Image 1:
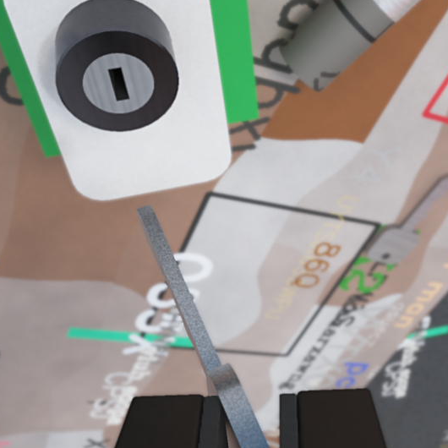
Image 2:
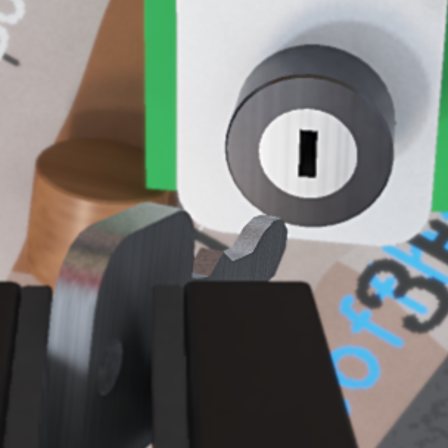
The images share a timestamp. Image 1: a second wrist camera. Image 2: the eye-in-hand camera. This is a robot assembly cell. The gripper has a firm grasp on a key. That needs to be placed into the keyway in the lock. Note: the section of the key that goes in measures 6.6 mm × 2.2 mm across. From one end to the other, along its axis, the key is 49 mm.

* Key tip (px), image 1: [143, 210]
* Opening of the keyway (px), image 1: [118, 84]
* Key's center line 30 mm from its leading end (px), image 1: [216, 379]
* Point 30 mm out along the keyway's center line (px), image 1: [131, 194]
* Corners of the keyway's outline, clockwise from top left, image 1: [107, 69], [121, 66], [129, 98], [116, 101]
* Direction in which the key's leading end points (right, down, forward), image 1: [-0.42, -0.82, 0.39]
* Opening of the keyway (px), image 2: [307, 153]
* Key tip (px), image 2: [277, 237]
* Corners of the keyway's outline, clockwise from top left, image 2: [299, 128], [318, 130], [316, 178], [297, 176]
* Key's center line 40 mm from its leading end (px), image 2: [120, 340]
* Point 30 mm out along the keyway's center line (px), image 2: [286, 270]
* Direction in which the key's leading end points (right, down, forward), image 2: [0.40, -0.05, 0.92]
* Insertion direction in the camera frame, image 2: [0.20, -0.34, 0.92]
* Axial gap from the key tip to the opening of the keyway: 29.8 mm
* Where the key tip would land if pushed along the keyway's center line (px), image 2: [300, 126]
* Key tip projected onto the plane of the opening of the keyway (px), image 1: [129, 100]

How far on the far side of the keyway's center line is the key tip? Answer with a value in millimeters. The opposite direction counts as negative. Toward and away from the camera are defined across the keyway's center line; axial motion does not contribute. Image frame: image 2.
-3.6

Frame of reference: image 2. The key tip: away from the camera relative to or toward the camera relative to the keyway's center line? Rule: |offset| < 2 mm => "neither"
Toward

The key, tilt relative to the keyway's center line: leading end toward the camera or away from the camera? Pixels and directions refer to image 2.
Away

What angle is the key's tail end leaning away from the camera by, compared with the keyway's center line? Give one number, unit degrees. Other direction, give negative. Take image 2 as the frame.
-14

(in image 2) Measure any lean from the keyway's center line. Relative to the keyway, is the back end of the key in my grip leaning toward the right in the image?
No
